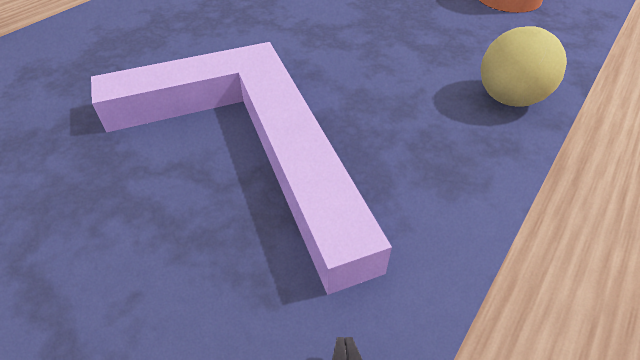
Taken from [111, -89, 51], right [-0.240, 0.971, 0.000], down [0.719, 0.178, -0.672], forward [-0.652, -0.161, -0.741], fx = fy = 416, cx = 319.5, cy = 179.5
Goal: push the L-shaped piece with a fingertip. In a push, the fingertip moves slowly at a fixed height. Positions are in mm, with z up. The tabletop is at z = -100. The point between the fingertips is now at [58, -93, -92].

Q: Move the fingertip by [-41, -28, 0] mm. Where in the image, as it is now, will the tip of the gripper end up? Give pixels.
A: [298, 234]

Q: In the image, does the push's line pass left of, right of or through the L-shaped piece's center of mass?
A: Through it

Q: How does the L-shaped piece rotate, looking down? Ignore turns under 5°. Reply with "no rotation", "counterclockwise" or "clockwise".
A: no rotation
